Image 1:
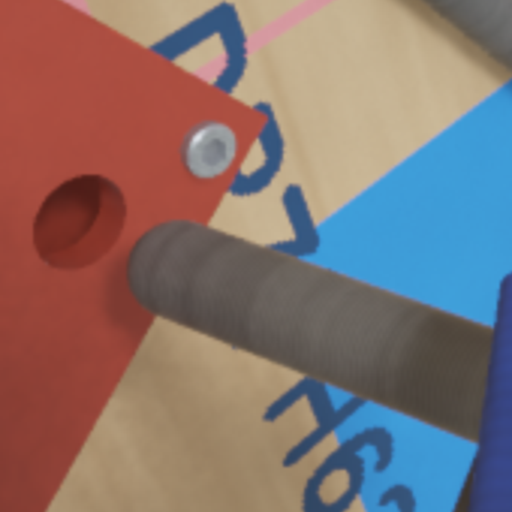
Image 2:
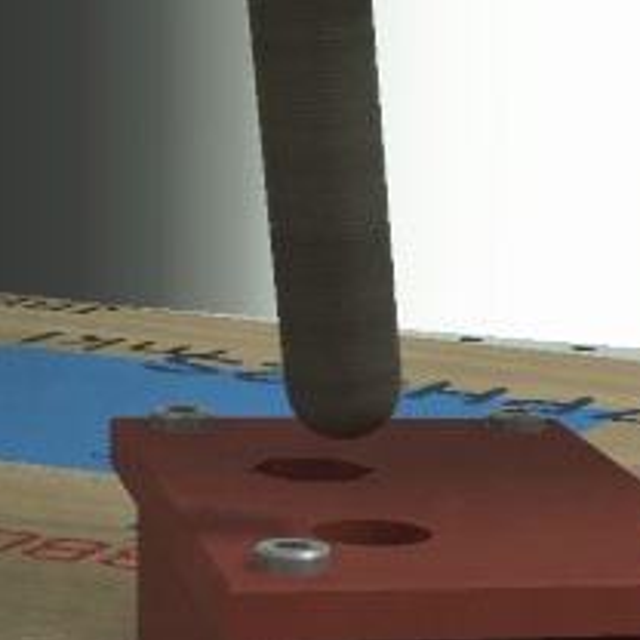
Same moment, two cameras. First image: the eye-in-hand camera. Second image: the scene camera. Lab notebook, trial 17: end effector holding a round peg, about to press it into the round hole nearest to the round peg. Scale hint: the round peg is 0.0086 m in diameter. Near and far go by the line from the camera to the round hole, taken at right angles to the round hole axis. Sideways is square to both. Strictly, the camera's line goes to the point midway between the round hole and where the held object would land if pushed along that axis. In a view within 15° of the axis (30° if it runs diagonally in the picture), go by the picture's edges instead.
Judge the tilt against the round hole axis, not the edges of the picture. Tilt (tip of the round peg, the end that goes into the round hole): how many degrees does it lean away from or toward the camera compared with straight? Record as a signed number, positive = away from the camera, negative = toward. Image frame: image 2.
9°

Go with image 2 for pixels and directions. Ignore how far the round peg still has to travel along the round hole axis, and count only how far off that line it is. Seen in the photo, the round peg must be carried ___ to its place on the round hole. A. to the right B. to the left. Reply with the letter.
A

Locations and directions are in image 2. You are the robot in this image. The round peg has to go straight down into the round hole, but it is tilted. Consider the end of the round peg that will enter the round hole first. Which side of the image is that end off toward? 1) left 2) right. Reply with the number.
2

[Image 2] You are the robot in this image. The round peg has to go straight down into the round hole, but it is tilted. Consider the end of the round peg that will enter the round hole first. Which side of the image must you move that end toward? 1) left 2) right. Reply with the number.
1
